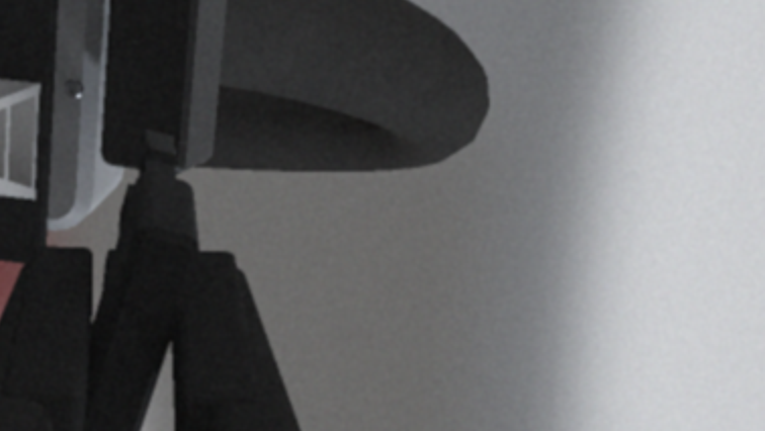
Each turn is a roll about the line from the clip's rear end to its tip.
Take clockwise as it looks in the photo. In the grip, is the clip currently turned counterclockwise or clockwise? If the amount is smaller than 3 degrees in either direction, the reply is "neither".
clockwise

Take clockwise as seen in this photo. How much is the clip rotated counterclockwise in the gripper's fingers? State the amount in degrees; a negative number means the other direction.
-14
